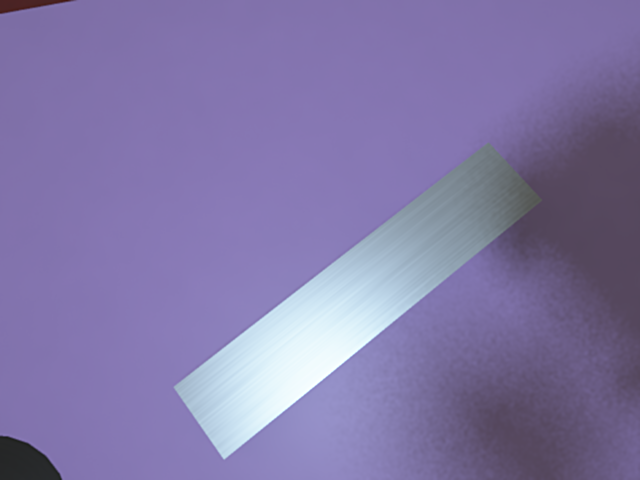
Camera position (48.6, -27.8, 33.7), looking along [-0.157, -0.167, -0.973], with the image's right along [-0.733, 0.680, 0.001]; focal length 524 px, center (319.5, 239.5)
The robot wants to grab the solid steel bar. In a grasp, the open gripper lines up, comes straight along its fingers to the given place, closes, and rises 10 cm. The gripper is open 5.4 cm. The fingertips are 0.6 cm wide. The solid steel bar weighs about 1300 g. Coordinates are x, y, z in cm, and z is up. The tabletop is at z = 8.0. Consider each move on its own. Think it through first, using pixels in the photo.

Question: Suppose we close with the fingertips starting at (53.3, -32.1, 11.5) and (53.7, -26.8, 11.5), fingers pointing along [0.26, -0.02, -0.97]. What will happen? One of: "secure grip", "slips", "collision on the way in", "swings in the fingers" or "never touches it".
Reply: Open fingertips: (165, 362) and (242, 474)
Their height above the table: 3.5 cm
Way in: clear.
Between the pads: nothing. They close 0.9 cm short of it.
Answer: never touches it

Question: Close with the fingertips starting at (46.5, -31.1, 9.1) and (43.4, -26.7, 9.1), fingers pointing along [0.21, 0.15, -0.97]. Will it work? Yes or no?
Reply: Open fingertips: (304, 279) and (416, 302)
Their height above the table: 1.1 cm
Way in: a finger hits the solid steel bar at (425, 283).
Answer: No
